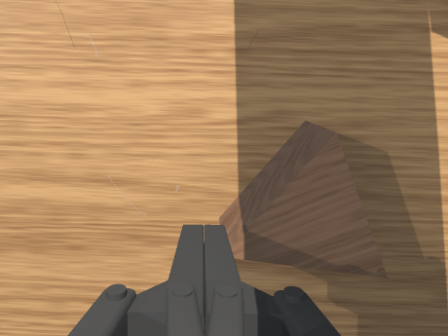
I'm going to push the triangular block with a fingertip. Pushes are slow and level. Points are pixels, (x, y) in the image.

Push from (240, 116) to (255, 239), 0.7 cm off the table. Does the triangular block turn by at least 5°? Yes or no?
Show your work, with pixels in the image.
In the image, it goes mostly down.
The center of mass is at (301, 205). Projected to the push's height, it's at (293, 196).
The push's line passes left of the center of mass.
Pushing down, left of the center of mass, turns it counterclockwise.
Answer: Yes
